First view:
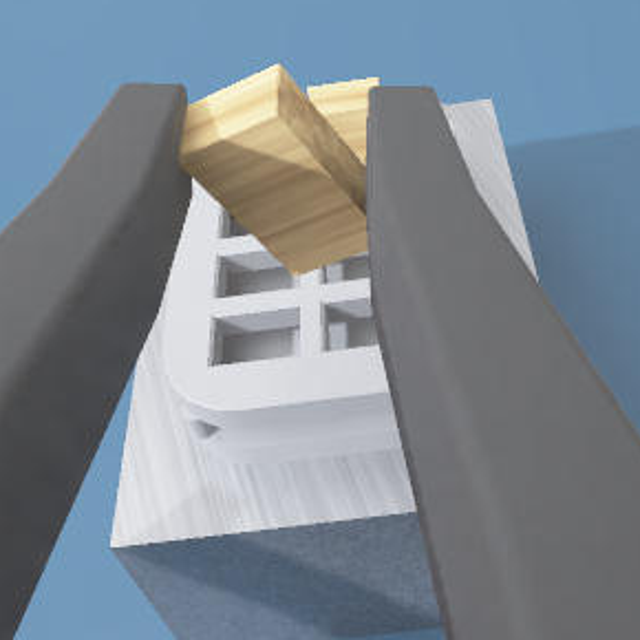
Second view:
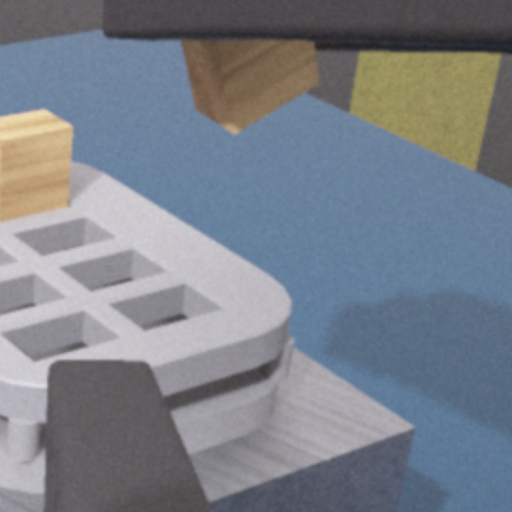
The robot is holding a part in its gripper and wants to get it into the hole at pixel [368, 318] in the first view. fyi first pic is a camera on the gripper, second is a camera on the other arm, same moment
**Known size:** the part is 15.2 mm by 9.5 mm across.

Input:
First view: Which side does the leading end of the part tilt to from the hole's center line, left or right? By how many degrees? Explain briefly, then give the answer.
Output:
Leading end at [341, 234]
20 mm back along its center line: [265, 152]
If it were straight, that would be at [318, 133]
The difference has a component of 55.9 px left
At about 7.65 px/mm, that's 55.9 / 7.65 = 7.3 mm
Its back end leans asin(7.3 / 20) = 21° that way, so its leading end points right
Answer: 21° right
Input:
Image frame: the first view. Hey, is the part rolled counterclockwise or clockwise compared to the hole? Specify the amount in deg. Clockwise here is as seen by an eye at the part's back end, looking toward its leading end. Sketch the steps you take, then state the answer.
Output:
Across its leading end, its midline runs from [297, 251] to [388, 216]
Matched to the hole, that would run from [297, 253] to [387, 215]
So it's rolled about 2° clockwise
Answer: 2° clockwise
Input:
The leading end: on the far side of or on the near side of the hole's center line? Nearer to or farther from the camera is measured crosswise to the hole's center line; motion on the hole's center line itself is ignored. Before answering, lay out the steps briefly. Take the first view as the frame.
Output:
The first view: leading end at [341, 234], hole at [368, 318]
The second view: leading end at [257, 98], hole at [166, 303]
Let g be the gap along the axis, d the offset away from the first view's camera, and s the offset to the right in the first view
s ≈ -1.1 mm
In the first view it looks 12.4 mm out along the axis: 0.6 g + 0.8 d = 12.4
In the second view it looks 30.7 mm out along the axis: 0.89 g + 0.32 d + 0.34 s = 30.7
Solving: g = 40.2 mm, d = -14.6 mm
Answer: near side
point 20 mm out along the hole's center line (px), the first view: [352, 248]
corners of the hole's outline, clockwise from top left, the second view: [107, 300], [186, 279], [225, 305], [145, 328]
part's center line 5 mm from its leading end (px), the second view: [252, 68]
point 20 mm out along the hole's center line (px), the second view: [178, 192]
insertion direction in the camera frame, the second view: [-0.04, 0.85, 0.52]
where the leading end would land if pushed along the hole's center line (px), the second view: [224, 340]
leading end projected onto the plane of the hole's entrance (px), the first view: [377, 387]
